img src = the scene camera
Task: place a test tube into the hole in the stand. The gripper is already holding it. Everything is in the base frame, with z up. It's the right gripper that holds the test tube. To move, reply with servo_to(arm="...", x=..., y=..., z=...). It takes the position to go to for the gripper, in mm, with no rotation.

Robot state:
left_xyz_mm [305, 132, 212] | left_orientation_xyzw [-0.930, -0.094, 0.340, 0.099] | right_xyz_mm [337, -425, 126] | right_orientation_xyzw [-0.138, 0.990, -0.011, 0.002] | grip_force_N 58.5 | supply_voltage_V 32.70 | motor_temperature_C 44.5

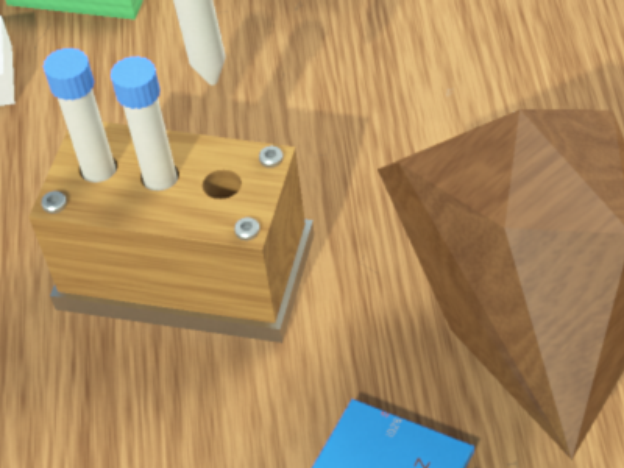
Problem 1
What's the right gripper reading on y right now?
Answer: -425
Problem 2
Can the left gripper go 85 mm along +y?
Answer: servo_to(arm="left", x=305, y=217, z=212)
